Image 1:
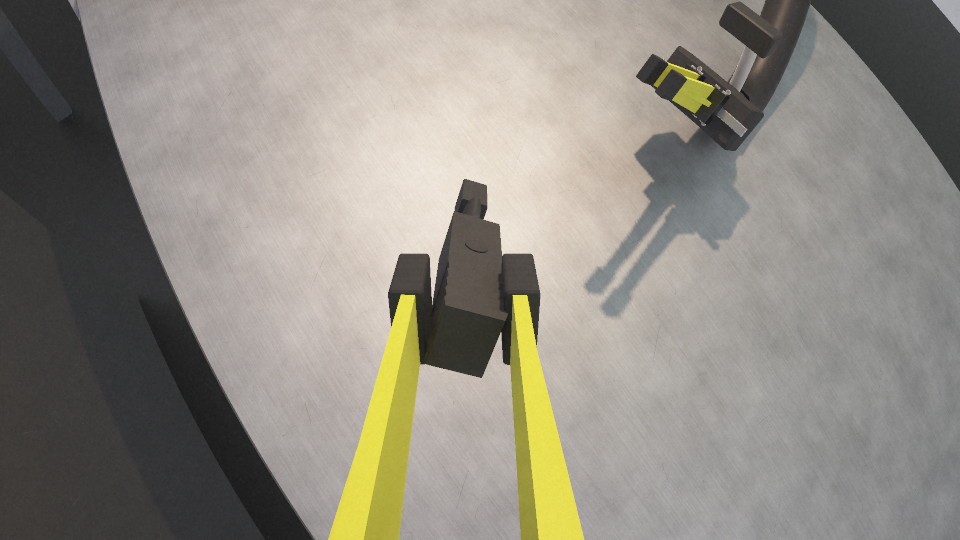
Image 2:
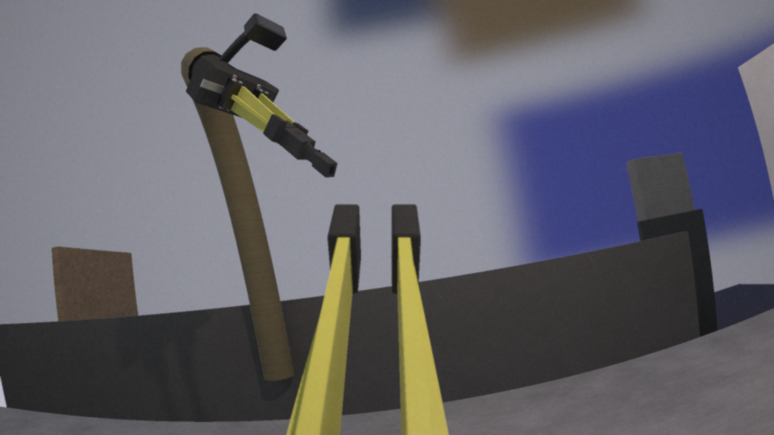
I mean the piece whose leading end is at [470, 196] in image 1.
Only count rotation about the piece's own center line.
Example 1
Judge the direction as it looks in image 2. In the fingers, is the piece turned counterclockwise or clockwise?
Counterclockwise
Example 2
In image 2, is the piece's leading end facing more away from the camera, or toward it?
Toward
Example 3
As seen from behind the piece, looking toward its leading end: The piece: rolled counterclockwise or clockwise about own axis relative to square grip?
Clockwise
